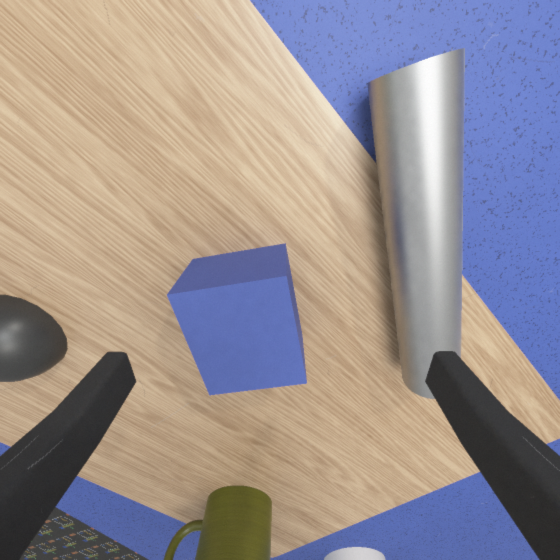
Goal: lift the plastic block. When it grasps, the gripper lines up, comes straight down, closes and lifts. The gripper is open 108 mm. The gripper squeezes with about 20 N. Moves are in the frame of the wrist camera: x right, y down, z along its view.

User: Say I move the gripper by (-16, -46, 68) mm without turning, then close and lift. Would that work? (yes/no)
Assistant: no

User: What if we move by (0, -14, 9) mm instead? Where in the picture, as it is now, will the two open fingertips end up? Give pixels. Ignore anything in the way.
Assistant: (143, 326) and (417, 325)

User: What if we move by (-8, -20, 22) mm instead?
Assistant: (141, 308) and (384, 307)
